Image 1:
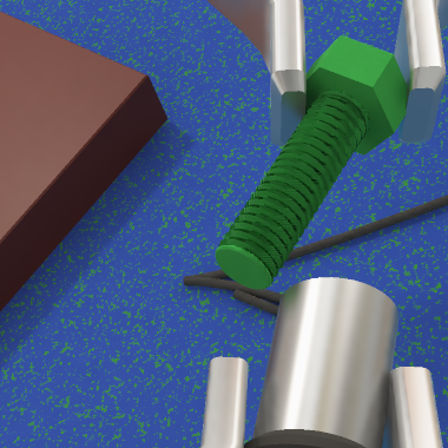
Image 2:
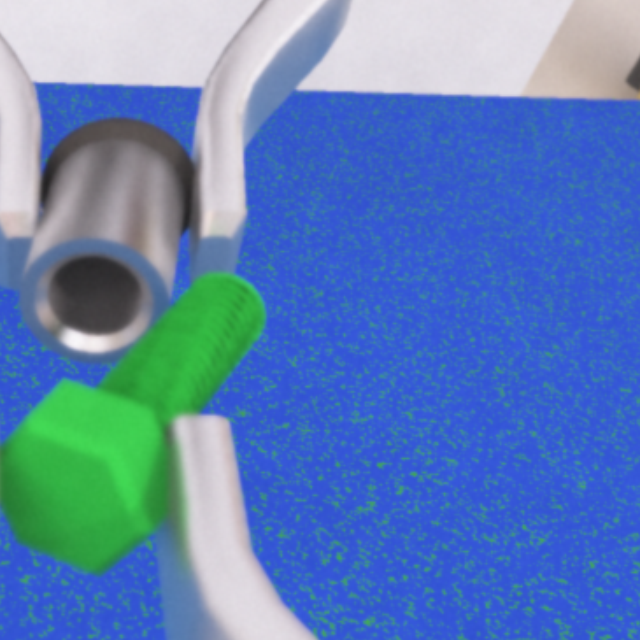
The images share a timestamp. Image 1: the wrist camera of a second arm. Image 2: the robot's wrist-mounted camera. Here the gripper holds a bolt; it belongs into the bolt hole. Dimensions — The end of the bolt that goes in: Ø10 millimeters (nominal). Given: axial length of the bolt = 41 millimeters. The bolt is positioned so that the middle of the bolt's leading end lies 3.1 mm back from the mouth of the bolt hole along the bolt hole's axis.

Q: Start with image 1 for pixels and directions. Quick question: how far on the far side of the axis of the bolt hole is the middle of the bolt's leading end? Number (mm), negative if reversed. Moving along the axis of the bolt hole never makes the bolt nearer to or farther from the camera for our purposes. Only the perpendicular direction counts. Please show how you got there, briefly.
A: Image 1: tip at (241, 269), bolt hole at (338, 312)
Image 2: tip at (225, 310), bolt hole at (93, 303)
Let g be the gap along the axis, d the offset away from image 1's camera, and s the offset to the right in image 1
s ≈ -15.3 mm
In image 1 it looks 4.3 mm out along the axis: 0.84 g - 0.54 d - 0.04 s = 4.3
In image 2 it looks -2.2 mm out along the axis: 0.57 g + 0.81 d + 0.15 s = -2.2
Solving: g = 3.1 mm, d = -2.0 mm
=> -2.0
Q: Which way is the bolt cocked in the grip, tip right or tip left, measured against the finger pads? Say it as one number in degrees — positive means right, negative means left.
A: -29
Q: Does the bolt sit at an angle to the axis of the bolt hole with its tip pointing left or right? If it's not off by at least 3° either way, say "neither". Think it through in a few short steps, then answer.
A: Tip at (241, 269)
30 mm back along its center line: (334, 125)
If it were straight, that would be at (275, 119)
The difference has a component of 59.9 px right
At about 6.21 px/mm, that's 59.9 / 6.21 = 9.6 mm
Its back end leans asin(9.6 / 30) = 19° that way, so its tip points left
=> left
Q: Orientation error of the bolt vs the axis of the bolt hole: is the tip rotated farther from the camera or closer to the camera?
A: farther
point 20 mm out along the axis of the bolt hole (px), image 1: (355, 207)
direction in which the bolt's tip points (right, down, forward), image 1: [-0.50, 0.82, -0.28]
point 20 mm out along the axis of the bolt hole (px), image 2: (69, 407)
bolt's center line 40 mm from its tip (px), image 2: (64, 499)
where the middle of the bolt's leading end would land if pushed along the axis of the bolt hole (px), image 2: (227, 295)
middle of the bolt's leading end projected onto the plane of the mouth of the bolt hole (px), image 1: (237, 286)
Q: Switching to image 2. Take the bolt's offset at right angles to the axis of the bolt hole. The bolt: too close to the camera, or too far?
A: Too close
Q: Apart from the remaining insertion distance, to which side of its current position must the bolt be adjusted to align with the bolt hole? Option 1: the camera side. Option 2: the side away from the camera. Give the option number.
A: 2
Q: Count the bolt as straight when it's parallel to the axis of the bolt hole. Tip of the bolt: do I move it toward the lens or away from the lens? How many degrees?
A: Toward the lens, 4°
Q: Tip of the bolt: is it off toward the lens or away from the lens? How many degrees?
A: Away from the lens, 4°
